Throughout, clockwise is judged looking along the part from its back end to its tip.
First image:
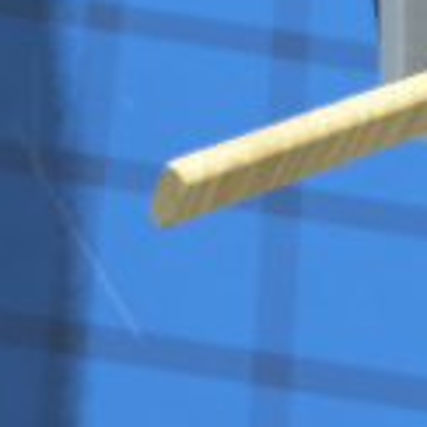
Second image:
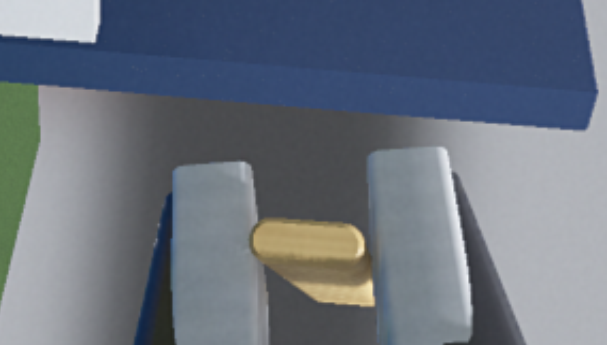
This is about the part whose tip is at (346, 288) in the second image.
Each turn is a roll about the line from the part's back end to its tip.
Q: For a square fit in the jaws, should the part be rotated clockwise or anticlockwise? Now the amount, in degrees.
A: Anticlockwise, 9 deg
